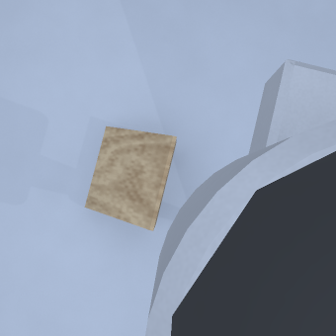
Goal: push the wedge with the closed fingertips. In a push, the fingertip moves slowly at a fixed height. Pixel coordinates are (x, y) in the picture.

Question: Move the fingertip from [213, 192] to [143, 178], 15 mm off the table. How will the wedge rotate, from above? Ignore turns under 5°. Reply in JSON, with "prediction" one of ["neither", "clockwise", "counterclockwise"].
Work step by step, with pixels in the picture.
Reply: In the picture, it goes mostly left.
The center of mass is at [139, 177].
The push's line passes through the center of mass.
Pushing left, through the center of mass, slides it with almost no turn.
Answer: {"prediction": "neither"}
